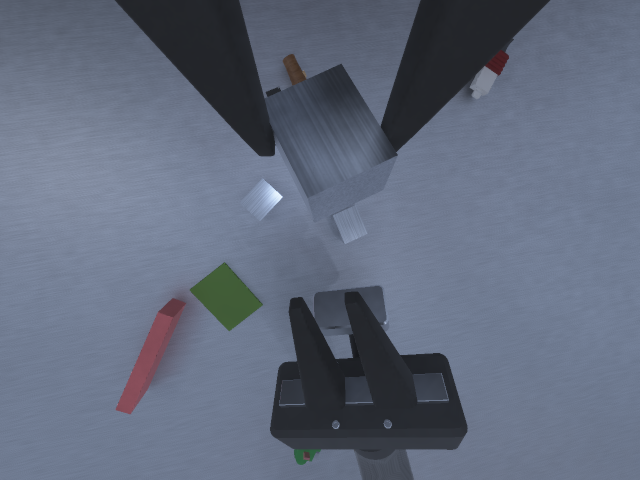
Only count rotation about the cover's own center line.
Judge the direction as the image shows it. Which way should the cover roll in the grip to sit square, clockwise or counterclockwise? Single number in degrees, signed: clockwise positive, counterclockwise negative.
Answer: 26

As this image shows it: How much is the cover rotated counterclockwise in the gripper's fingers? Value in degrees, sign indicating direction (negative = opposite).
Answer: 26
